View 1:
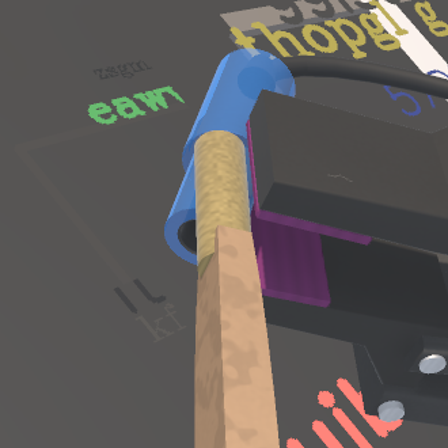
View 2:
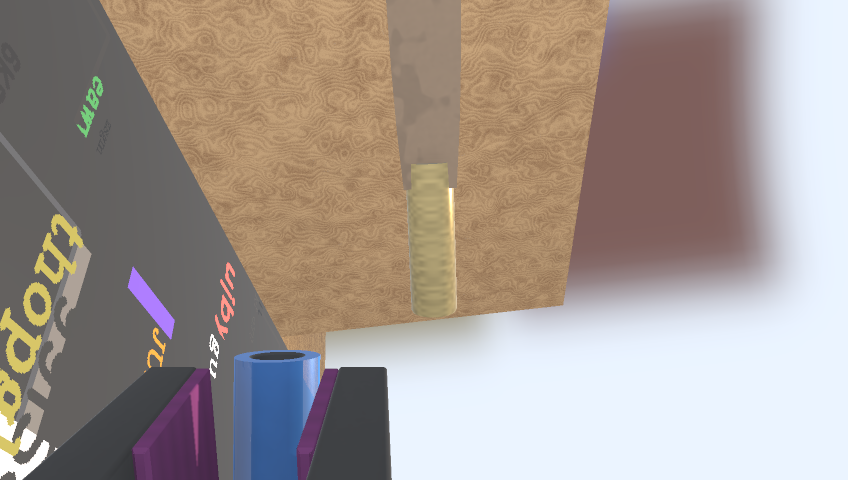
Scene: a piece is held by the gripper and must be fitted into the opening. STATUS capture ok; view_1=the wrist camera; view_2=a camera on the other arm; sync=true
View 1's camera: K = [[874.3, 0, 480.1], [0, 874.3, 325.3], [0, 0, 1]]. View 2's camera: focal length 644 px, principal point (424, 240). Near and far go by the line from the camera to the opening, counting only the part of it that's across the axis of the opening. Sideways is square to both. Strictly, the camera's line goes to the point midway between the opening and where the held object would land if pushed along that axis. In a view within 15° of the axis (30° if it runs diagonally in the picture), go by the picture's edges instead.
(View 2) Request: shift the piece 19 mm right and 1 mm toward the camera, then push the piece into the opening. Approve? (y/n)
No. That move goes the wrong way. Swing the piece's tail end 3.6 degrees right and 14.6 degrees away from the camera, pivoting on its tip. Move the piece 19 mm left and 1 mm toward the camera. Then slide it straight in.
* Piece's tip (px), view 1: (219, 148)
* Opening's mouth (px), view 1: (202, 238)
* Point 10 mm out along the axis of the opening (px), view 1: (185, 288)
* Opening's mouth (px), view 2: (277, 355)
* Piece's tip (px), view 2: (434, 310)
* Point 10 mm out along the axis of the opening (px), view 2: (278, 272)
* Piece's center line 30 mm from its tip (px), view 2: (425, 60)
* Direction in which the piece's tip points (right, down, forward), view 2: [0.04, 0.97, 0.23]
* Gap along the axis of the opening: 5 mm
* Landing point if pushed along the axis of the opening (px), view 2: (434, 352)
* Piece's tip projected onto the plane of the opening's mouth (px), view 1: (228, 123)

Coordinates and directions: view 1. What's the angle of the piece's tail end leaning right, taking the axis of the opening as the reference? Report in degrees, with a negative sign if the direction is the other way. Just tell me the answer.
14.7

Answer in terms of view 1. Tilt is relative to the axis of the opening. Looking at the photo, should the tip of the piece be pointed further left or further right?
It should be pointed further right.
